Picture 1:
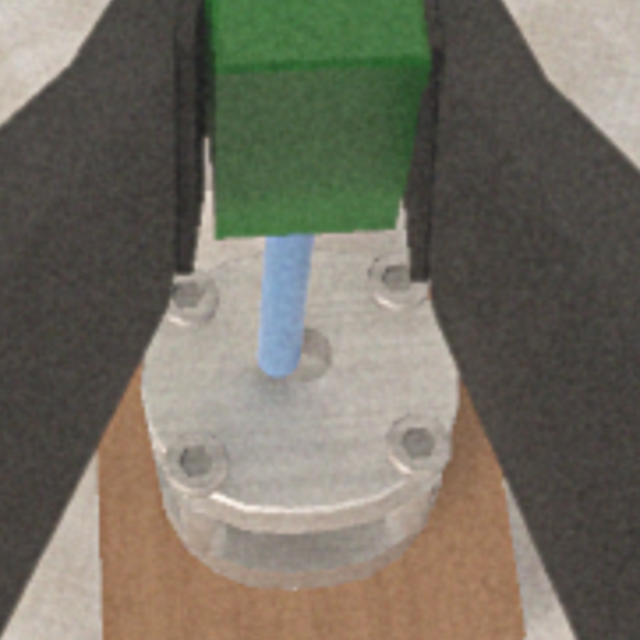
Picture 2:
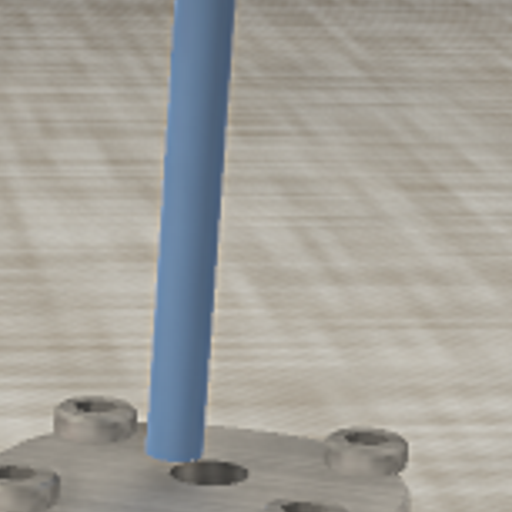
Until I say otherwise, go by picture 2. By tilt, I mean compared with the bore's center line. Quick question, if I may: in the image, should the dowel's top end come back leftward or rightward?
It should come back 2° leftward.

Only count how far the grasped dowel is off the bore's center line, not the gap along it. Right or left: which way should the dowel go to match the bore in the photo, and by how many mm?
Right, 2.8 mm

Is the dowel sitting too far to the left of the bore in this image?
Yes

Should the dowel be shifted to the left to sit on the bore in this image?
No
